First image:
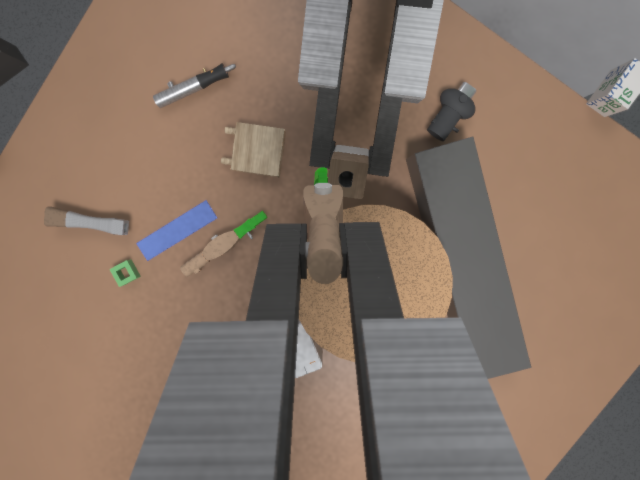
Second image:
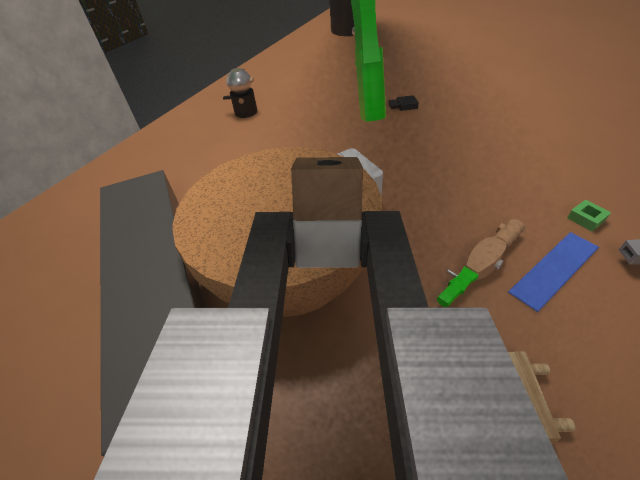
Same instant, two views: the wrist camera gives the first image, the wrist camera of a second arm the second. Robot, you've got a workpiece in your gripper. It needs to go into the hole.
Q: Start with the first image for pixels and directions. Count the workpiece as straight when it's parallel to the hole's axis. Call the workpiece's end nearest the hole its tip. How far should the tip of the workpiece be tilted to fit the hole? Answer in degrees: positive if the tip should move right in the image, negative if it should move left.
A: +6°
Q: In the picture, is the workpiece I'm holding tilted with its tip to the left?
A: Yes
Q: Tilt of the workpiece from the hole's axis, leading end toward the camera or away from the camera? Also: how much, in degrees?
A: Away, 4°
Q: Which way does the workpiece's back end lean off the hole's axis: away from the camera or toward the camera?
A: Toward
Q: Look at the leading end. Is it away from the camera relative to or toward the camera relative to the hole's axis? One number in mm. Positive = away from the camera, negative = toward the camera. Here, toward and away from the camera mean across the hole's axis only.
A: -3.0
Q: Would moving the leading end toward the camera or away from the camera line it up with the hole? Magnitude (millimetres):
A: Away, 3.0 mm
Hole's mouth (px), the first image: (347, 179)
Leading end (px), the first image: (322, 175)
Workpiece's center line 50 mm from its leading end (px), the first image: (323, 213)
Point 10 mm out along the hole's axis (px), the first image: (345, 185)
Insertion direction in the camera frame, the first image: [0.13, -0.48, 0.87]
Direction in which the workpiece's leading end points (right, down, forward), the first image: [0.00, -0.44, 0.90]
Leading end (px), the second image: (371, 119)
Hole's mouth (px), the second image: (327, 162)
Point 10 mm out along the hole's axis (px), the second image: (326, 127)
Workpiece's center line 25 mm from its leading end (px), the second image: (363, 10)
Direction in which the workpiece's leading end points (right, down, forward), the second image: [0.13, 0.89, 0.43]
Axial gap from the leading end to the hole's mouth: 12.3 mm
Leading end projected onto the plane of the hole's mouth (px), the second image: (369, 165)
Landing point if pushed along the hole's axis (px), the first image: (325, 167)
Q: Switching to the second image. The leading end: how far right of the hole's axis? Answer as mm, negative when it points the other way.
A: 12.2
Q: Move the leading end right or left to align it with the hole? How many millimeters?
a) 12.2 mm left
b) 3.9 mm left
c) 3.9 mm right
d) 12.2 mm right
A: a
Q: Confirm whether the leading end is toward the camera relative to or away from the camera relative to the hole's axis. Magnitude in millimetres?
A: Toward, 3.9 mm
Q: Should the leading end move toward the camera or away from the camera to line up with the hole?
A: Away
